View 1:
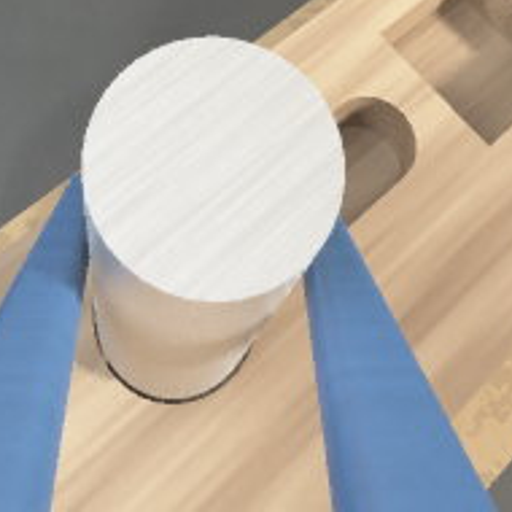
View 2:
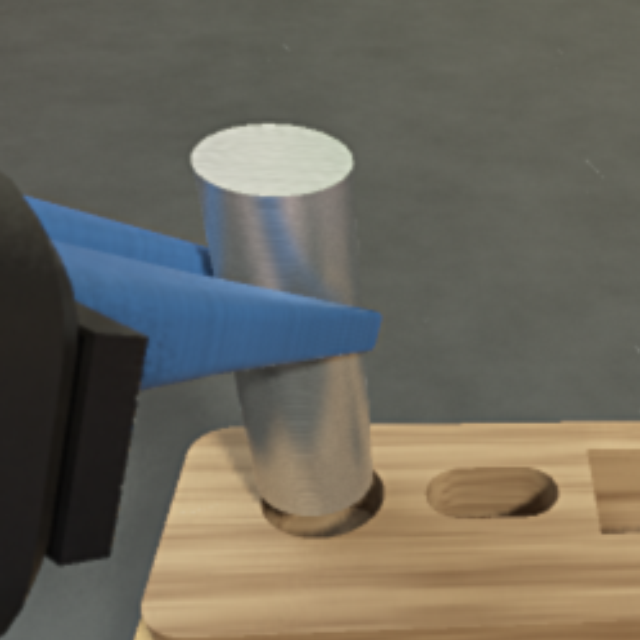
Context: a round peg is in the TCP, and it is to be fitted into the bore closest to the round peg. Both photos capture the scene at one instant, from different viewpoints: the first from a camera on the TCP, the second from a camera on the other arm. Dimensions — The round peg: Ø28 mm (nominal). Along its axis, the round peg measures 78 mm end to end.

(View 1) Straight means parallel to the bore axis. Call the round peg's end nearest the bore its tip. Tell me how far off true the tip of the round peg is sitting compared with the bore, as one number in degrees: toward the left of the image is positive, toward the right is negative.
4°
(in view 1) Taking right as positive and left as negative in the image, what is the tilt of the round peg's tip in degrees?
-4°
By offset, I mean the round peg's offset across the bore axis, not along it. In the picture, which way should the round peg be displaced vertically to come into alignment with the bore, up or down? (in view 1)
Up
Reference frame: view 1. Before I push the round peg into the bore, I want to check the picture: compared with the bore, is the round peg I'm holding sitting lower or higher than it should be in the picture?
lower
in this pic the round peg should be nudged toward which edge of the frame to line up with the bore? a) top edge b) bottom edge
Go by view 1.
a
